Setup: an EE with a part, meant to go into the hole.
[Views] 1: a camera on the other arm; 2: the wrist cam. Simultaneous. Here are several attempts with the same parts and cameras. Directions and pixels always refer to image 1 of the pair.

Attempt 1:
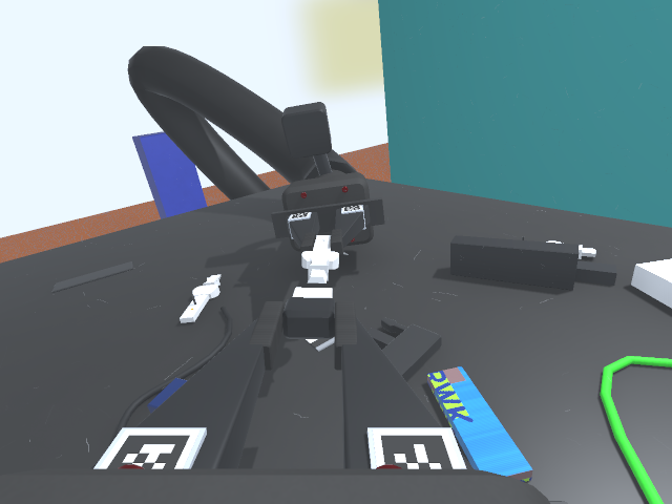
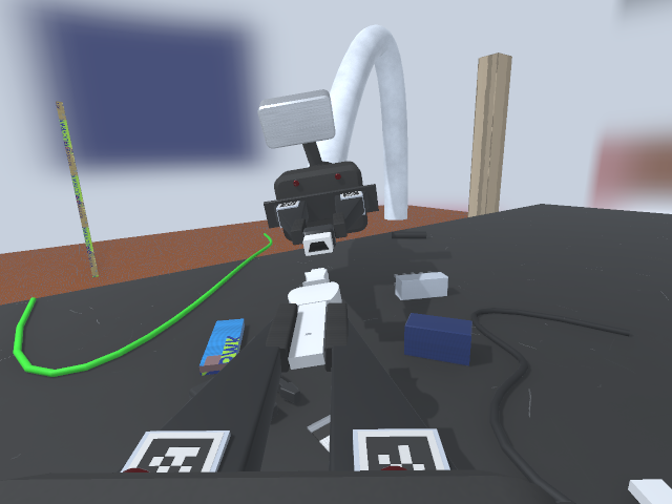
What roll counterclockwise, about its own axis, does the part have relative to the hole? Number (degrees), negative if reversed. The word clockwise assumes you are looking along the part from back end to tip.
1

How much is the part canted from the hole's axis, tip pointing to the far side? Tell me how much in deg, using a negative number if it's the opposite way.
0

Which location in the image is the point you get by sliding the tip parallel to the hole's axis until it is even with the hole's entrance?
(311, 306)

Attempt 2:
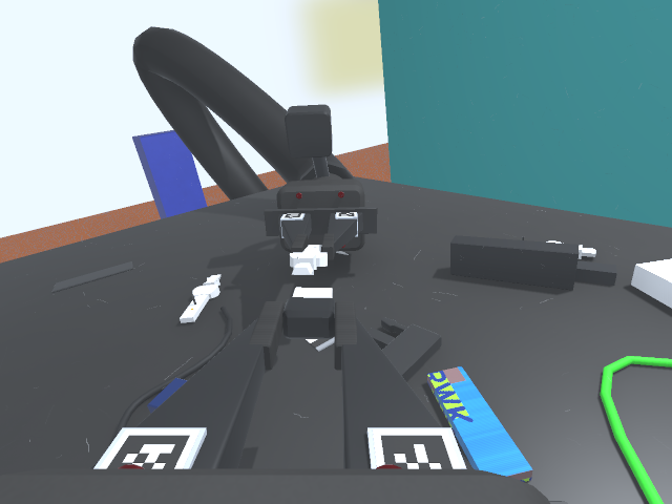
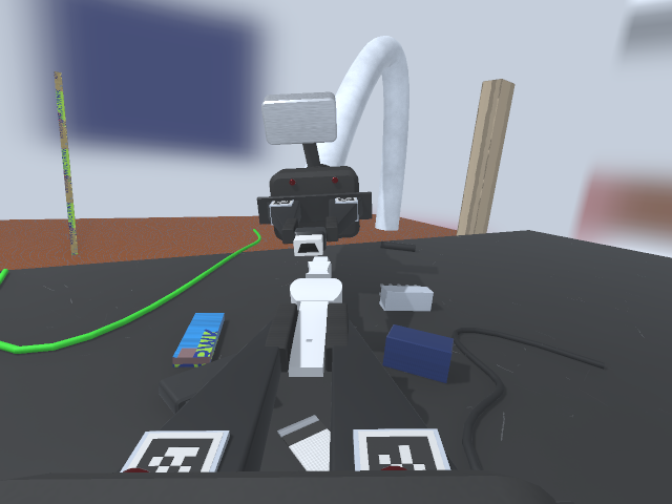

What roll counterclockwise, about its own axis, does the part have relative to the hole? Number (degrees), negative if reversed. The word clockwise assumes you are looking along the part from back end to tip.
-2

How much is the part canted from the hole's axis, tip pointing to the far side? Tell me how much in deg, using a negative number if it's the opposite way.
-9

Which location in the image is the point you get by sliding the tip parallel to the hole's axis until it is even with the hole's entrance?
(293, 293)

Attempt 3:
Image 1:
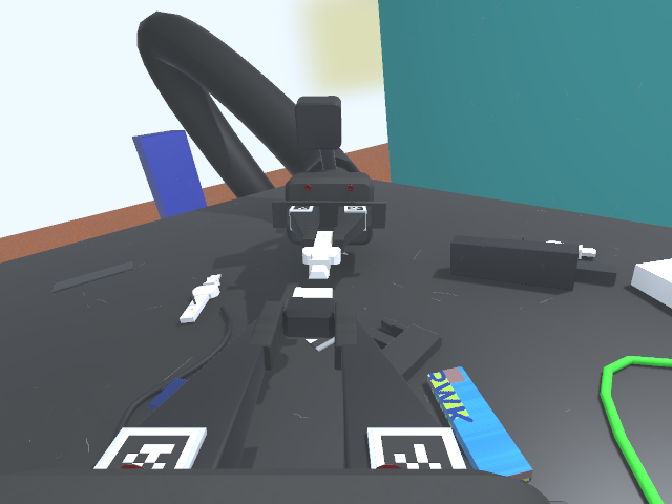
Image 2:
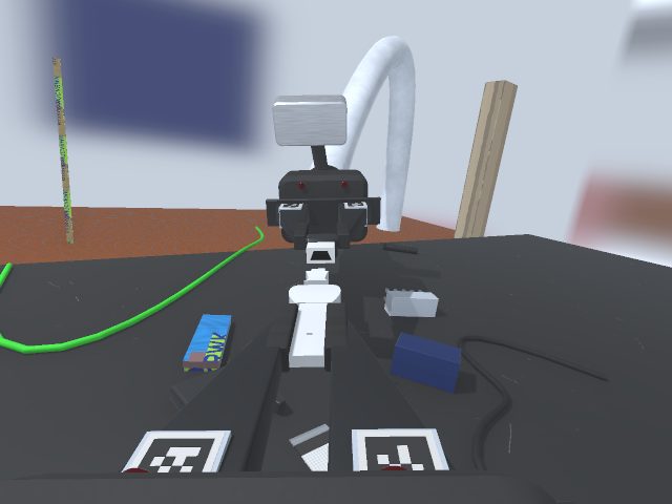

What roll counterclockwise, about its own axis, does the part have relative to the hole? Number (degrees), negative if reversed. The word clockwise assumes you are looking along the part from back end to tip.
0

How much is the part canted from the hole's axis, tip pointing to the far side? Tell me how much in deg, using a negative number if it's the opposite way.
0

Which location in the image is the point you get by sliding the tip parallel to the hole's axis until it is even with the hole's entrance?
(313, 297)

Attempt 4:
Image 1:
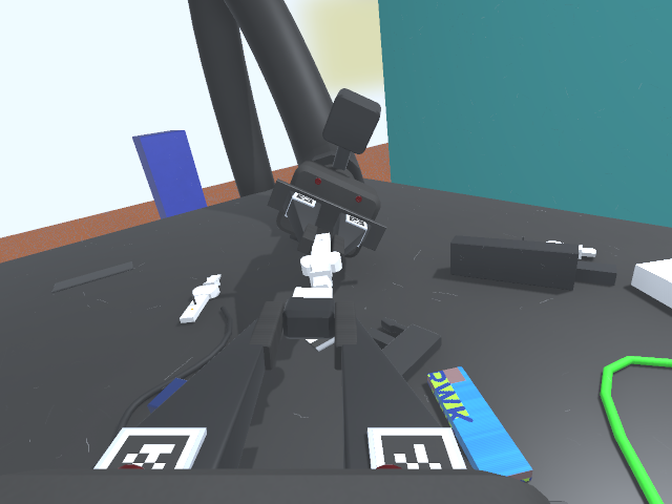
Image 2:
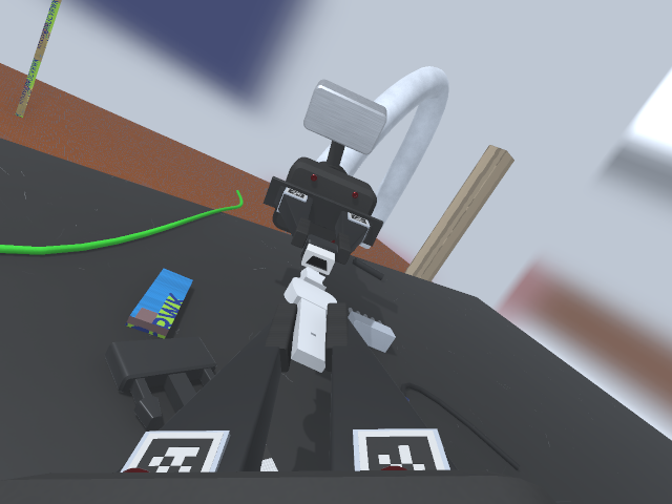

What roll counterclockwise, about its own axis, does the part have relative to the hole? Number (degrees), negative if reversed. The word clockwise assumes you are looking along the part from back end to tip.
-8

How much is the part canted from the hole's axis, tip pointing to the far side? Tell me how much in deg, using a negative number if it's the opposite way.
2

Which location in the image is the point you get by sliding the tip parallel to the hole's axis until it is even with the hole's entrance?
(318, 300)

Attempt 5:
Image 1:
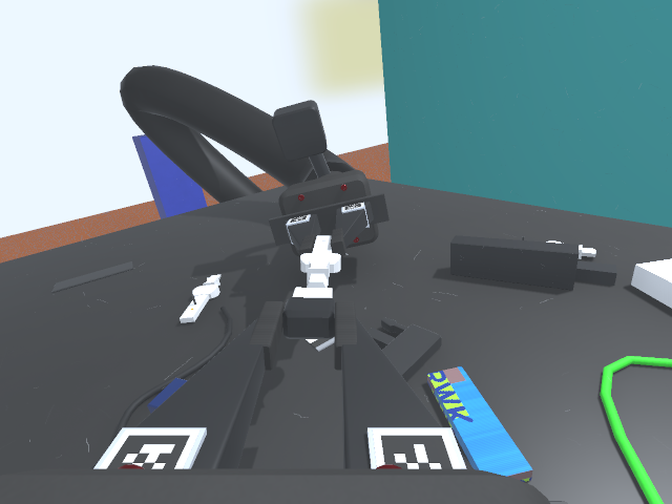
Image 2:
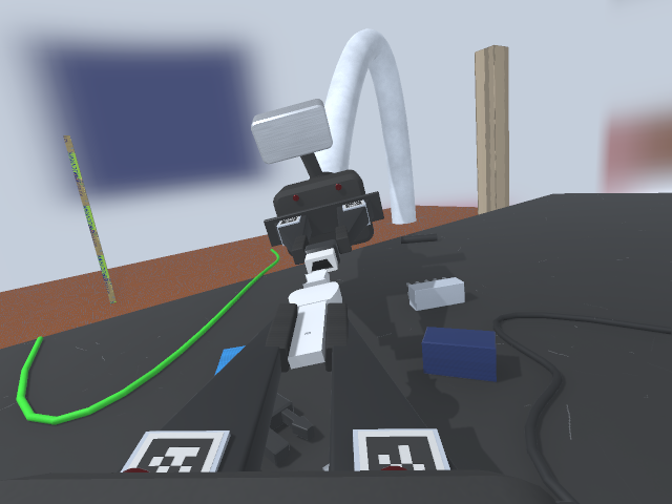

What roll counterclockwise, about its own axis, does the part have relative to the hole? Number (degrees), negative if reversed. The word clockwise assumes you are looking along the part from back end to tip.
0

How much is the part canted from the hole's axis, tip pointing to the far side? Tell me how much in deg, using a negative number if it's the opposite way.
0

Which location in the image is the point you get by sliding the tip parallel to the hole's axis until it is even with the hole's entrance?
(314, 297)

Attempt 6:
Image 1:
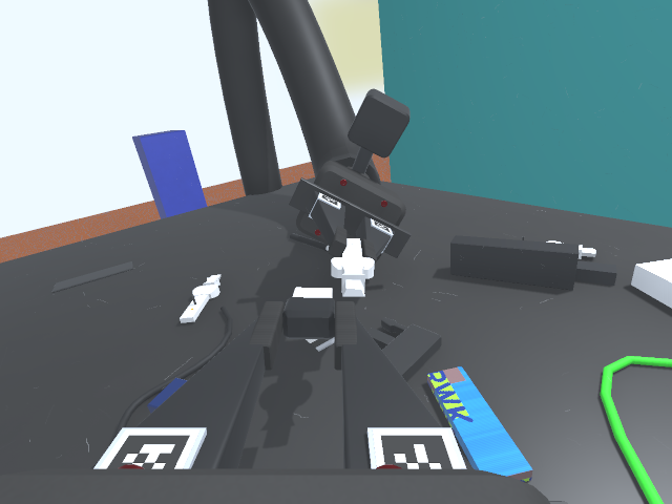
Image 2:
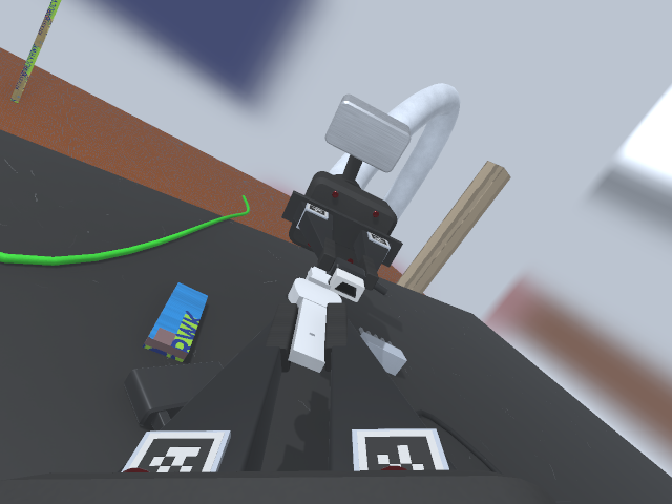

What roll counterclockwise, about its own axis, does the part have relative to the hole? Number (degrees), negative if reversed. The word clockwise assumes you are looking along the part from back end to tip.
1

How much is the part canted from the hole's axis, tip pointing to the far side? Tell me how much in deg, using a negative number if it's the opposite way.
0

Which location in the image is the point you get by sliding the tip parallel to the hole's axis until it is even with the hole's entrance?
(353, 292)
